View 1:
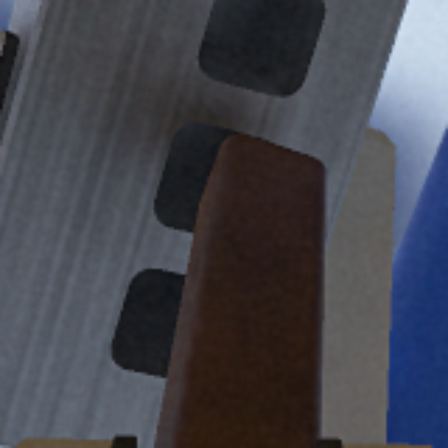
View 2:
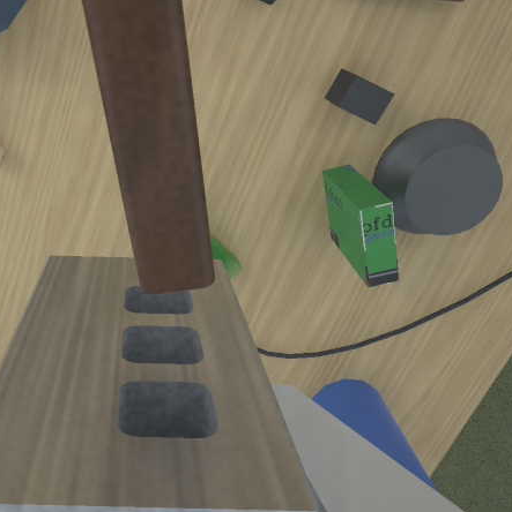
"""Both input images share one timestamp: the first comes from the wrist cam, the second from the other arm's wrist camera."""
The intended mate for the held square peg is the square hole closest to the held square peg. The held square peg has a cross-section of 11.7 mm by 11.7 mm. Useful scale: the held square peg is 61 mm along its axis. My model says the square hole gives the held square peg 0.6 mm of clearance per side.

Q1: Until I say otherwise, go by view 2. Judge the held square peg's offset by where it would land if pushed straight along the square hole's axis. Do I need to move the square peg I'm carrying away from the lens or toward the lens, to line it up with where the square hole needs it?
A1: I need to move it toward the lens.
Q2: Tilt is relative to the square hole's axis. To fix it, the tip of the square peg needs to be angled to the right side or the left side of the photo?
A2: It needs to be angled to the left side.
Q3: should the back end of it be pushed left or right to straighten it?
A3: right
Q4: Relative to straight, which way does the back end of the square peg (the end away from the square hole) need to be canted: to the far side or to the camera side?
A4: Far side
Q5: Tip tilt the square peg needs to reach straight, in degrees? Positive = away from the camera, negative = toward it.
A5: -15°
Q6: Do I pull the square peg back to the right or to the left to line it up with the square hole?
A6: left
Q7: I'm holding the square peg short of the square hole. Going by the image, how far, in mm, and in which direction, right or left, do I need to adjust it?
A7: 2 mm, left
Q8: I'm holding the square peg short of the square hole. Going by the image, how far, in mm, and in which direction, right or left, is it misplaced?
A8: 2 mm, right
